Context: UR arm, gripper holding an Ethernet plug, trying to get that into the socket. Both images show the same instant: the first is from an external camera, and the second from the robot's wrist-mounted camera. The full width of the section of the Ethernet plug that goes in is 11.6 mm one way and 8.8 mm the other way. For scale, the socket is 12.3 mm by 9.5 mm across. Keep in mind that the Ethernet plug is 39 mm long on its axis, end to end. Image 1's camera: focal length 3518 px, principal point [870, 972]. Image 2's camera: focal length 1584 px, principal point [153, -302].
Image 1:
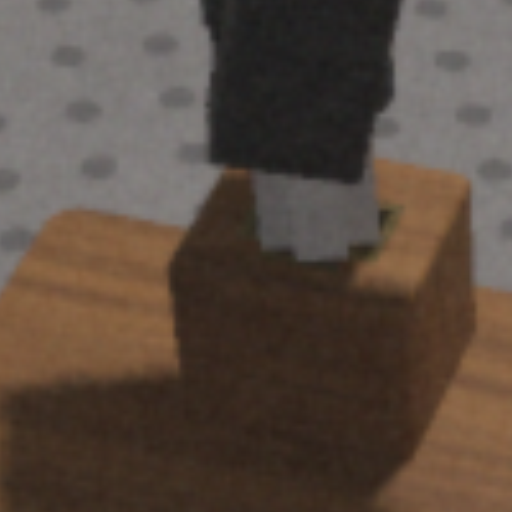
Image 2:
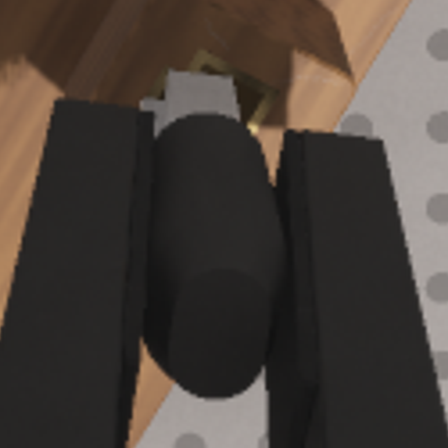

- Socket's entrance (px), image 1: [320, 221]
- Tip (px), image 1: [319, 227]
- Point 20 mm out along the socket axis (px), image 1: [307, 50]
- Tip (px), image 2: [192, 125]
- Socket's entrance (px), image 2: [205, 127]
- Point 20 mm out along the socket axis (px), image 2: [212, 222]
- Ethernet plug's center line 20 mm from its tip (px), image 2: [204, 219]
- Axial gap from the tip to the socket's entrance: 0.3 mm
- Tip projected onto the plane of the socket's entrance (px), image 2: [192, 124]
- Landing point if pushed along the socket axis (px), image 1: [319, 230]
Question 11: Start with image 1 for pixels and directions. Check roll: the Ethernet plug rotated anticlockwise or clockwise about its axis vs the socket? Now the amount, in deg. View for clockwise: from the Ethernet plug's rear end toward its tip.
22° anticlockwise
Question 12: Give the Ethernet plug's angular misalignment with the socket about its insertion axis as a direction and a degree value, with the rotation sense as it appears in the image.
anticlockwise 22 deg
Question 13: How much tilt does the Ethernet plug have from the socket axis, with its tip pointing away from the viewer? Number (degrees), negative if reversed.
-2
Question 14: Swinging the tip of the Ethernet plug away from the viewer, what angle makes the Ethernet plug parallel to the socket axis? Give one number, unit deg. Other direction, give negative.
2
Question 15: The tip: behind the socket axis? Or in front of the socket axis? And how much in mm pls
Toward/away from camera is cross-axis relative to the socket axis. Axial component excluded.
1.4 mm in front
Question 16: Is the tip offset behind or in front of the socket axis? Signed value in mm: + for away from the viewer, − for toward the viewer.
-1.4
